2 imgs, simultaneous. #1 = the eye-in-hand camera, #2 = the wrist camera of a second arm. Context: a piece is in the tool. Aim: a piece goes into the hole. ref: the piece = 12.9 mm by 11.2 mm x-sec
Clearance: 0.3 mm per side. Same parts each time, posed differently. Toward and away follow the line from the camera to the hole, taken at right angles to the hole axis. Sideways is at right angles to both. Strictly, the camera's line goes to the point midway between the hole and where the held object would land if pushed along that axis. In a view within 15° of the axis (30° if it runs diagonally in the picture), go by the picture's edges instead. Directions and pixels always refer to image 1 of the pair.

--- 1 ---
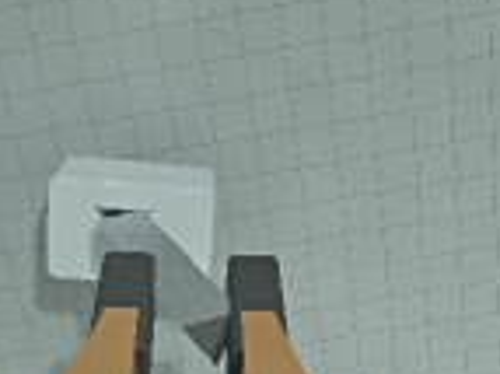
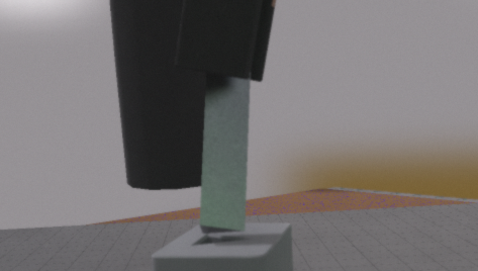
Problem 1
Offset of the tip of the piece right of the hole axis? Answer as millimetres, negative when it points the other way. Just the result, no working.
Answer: -0.3

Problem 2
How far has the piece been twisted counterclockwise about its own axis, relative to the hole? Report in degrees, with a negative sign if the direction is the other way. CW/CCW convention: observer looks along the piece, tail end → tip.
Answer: 12
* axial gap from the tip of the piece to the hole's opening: 2.5 mm

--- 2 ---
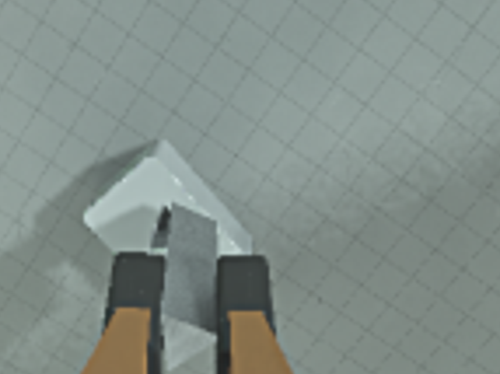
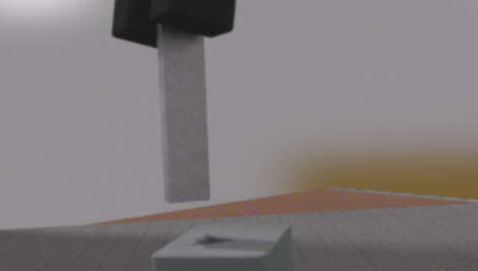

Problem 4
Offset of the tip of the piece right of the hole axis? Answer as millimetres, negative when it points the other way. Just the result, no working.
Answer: 4.4

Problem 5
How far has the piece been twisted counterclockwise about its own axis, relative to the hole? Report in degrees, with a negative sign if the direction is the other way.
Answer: 24

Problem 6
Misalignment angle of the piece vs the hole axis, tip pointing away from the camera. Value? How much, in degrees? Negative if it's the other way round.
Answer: -2
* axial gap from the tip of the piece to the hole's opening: 10.0 mm

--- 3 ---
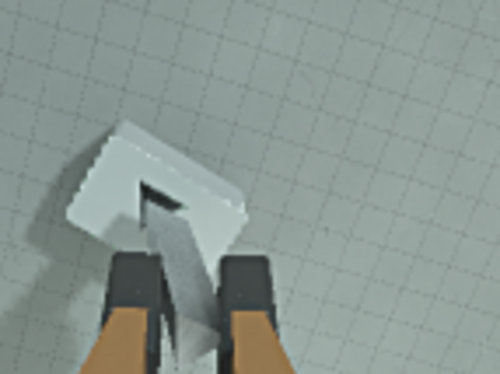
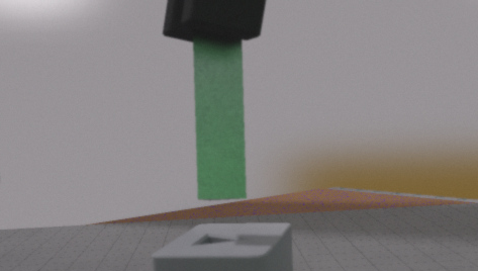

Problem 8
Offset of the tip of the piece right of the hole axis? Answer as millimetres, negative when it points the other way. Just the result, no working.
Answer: 2.1

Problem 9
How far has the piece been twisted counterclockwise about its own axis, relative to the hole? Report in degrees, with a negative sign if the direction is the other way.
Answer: 2

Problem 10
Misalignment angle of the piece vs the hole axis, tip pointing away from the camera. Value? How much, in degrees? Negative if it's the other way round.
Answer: -3
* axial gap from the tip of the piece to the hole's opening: 9.9 mm

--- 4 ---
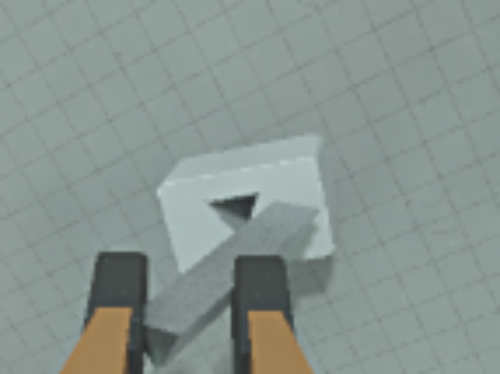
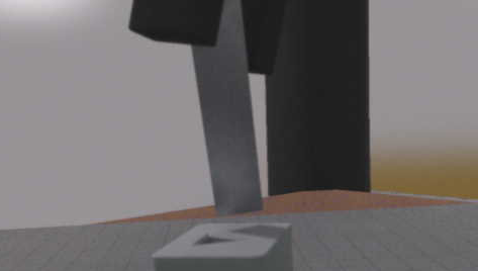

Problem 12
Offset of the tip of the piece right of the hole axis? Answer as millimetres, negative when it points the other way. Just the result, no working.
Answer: 15.3

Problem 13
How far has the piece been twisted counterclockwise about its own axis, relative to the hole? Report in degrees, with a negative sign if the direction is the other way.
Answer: -13

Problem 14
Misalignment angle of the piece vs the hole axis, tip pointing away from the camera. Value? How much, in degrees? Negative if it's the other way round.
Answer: -12
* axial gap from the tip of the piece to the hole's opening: 5.5 mm

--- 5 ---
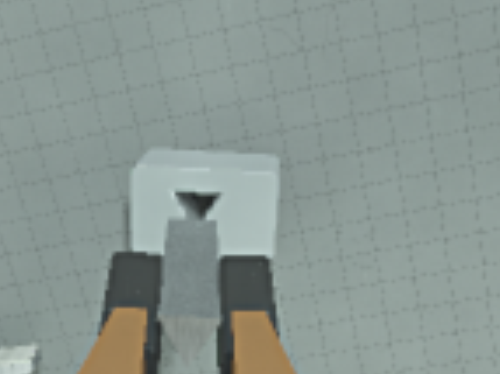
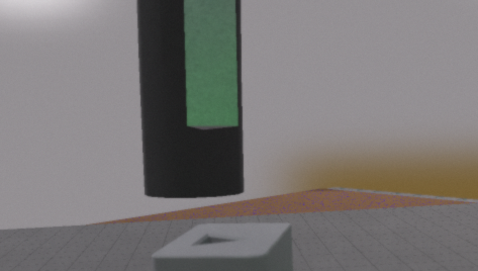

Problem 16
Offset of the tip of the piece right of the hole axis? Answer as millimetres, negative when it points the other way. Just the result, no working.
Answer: 1.7

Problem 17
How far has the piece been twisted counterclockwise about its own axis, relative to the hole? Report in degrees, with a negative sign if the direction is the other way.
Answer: -2
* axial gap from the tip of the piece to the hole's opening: 28.3 mm
